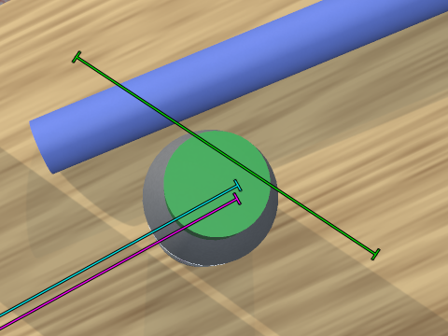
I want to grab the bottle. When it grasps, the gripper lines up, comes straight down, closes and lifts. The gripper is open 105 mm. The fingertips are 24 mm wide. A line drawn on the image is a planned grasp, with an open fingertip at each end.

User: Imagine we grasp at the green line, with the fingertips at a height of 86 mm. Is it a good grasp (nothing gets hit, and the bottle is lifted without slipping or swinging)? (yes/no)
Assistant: yes
